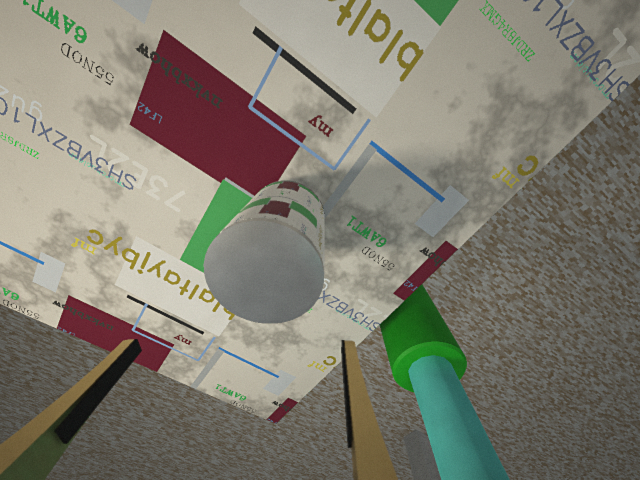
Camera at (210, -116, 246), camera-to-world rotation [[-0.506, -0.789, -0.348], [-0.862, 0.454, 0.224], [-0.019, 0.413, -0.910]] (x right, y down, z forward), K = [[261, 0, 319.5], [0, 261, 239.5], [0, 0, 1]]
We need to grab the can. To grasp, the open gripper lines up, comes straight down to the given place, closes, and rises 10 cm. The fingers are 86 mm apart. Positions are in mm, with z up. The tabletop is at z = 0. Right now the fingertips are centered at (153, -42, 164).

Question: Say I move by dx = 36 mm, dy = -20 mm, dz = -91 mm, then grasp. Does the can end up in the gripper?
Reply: No.

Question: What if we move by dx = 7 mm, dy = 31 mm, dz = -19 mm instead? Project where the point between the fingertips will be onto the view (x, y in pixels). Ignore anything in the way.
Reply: (194, 330)

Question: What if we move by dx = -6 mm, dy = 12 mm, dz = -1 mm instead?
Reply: (227, 361)
